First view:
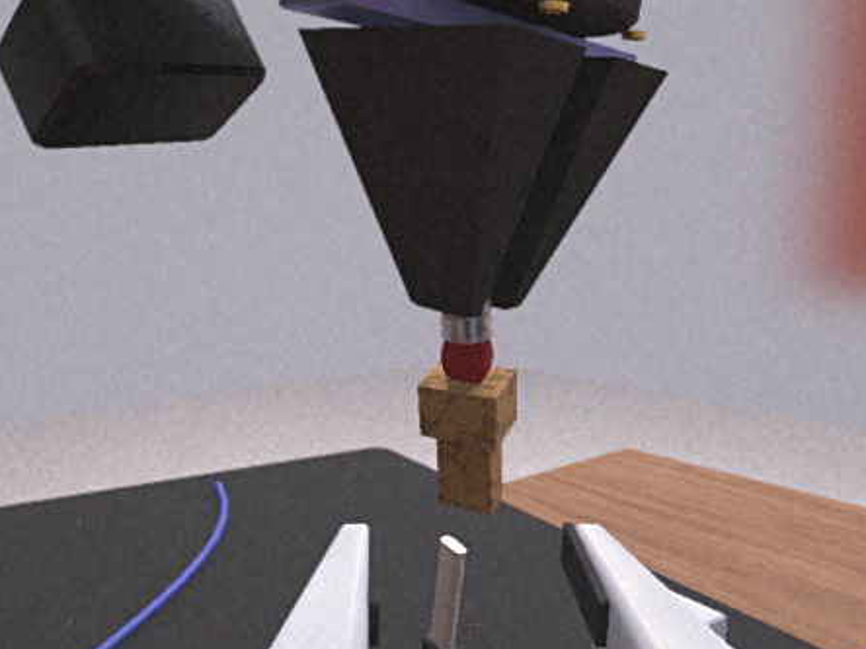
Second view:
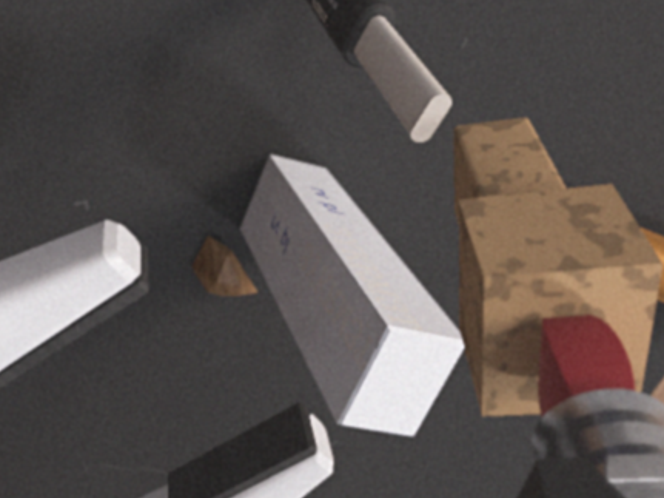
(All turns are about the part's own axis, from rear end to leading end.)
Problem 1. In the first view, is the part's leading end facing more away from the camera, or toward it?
away
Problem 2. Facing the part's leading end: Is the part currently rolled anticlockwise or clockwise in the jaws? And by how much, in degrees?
clockwise, 14.7°
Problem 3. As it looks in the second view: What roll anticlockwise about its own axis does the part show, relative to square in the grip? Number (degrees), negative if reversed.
14.7
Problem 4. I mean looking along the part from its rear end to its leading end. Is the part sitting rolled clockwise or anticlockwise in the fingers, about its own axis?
anticlockwise
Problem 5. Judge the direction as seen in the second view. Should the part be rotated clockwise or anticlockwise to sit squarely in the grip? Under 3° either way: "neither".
clockwise
